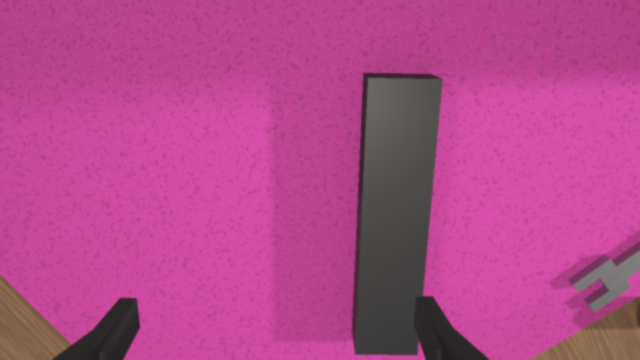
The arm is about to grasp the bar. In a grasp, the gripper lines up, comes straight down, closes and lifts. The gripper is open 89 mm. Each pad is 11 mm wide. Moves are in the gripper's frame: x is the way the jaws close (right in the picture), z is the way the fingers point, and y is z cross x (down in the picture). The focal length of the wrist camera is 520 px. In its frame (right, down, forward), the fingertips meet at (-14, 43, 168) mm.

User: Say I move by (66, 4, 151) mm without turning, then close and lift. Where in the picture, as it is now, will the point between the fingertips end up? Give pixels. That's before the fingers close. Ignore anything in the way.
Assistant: (399, 180)

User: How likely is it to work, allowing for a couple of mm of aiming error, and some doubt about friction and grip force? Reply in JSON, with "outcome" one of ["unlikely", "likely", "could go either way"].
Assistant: {"outcome": "could go either way"}
